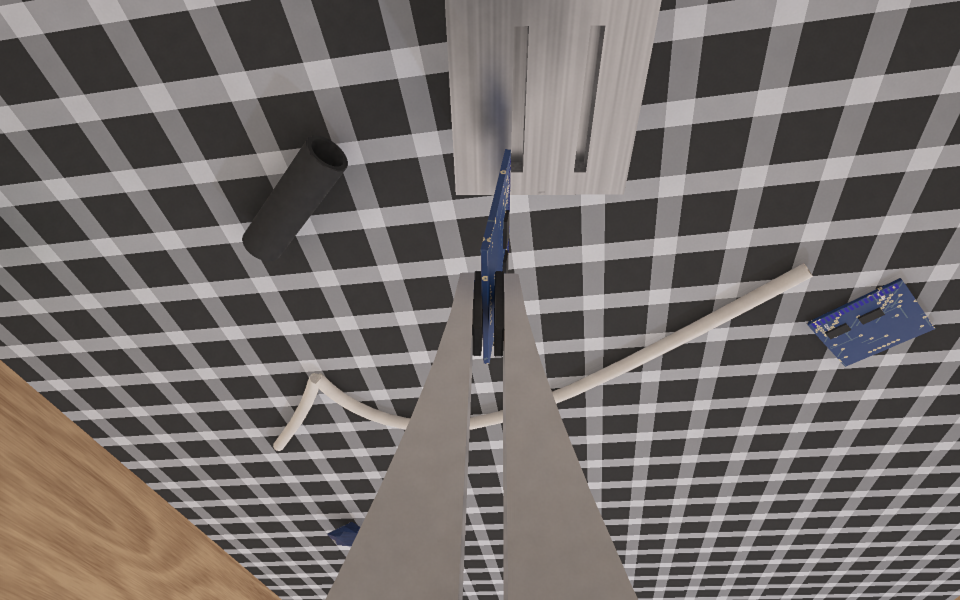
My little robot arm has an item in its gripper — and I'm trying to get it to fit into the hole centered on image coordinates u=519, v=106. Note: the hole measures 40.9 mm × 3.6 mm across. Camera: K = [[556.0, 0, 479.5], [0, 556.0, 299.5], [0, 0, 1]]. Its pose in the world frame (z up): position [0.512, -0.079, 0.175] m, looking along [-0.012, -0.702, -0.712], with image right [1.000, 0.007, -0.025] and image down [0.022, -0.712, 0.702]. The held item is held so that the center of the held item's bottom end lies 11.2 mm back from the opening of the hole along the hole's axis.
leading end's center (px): (507, 209)
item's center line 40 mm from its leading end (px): (486, 308)
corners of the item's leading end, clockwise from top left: (505, 148), (511, 149), (508, 260), (503, 259)
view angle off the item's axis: 36.5 degrees
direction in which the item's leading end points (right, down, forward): [0.16, -0.70, 0.69]
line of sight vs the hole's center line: 25.5 degrees
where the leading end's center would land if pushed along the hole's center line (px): (506, 187)

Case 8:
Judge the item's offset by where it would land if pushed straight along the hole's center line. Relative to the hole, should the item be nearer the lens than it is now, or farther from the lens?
Nearer

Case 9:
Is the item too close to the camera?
No.

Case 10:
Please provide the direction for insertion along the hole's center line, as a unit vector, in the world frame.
[0.00, 0.00, -1.00]

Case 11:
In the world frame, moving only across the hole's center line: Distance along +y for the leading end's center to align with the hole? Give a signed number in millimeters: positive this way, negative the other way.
25.8

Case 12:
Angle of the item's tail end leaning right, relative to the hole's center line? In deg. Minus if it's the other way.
-7.7

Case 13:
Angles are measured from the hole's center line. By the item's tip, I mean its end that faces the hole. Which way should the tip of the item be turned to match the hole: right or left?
Left

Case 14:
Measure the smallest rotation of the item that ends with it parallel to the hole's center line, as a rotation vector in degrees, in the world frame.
[-1, 8, 0]

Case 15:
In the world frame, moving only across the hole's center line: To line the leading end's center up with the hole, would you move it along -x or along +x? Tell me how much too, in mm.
+x, 2.3 mm

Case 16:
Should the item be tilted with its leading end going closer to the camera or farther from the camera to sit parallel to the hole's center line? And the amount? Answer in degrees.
farther, 0.3 degrees

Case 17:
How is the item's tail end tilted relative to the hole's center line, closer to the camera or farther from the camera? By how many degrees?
farther, 0.3 degrees

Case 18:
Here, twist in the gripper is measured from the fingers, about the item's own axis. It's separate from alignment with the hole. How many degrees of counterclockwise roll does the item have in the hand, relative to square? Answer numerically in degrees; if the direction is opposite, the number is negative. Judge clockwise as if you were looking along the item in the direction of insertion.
1.2
